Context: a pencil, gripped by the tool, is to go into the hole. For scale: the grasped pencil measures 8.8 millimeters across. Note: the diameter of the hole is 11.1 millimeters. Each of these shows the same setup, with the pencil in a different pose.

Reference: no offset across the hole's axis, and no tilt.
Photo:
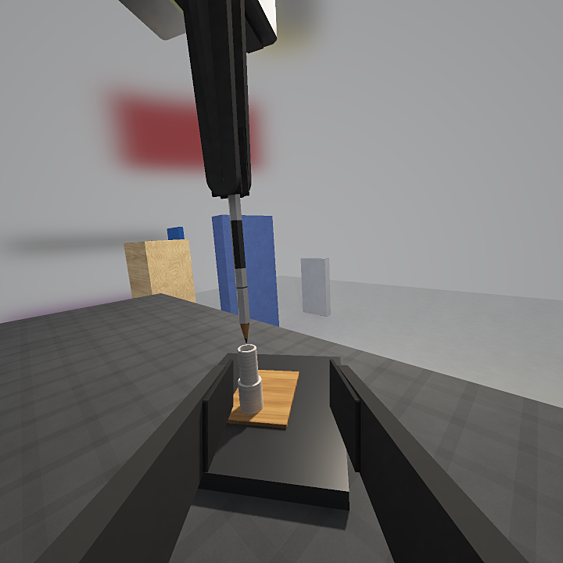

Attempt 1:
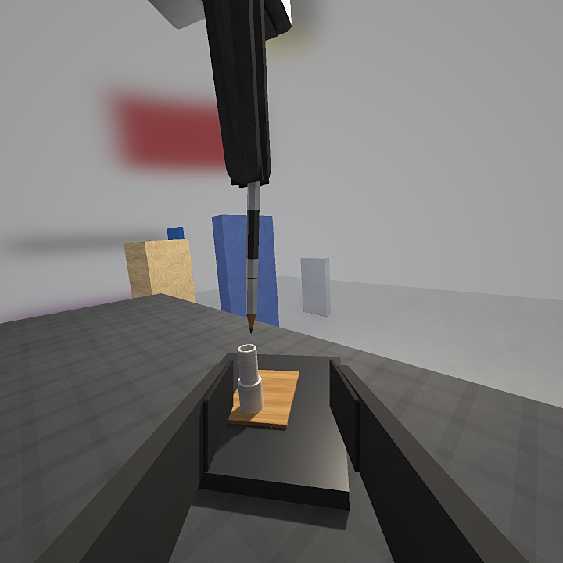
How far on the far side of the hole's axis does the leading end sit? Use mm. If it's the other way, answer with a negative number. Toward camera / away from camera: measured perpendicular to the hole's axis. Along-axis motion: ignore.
2
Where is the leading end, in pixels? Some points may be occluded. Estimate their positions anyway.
(251, 333)

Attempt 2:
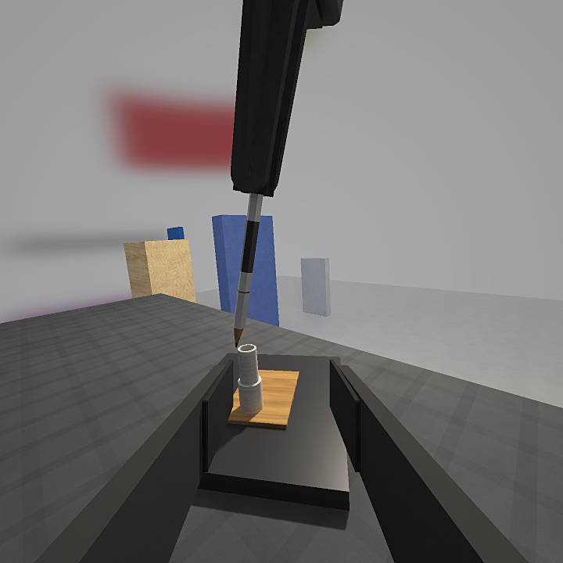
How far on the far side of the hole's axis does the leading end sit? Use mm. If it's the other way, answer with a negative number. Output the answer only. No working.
-7
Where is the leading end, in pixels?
(236, 347)

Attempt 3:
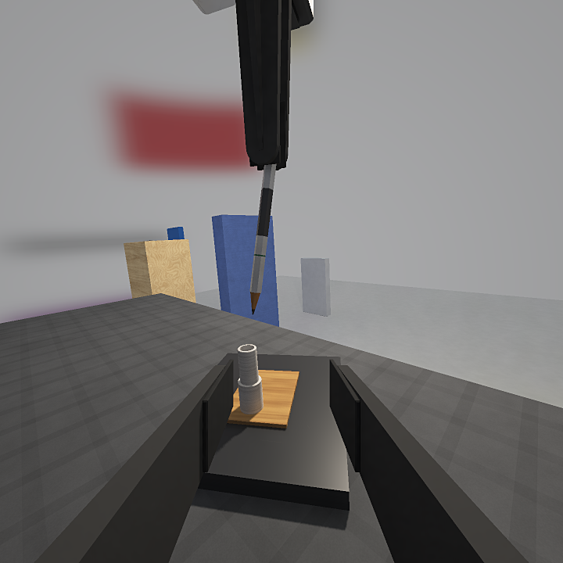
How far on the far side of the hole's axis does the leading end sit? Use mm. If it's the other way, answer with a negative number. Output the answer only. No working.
-3
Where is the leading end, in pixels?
(252, 314)
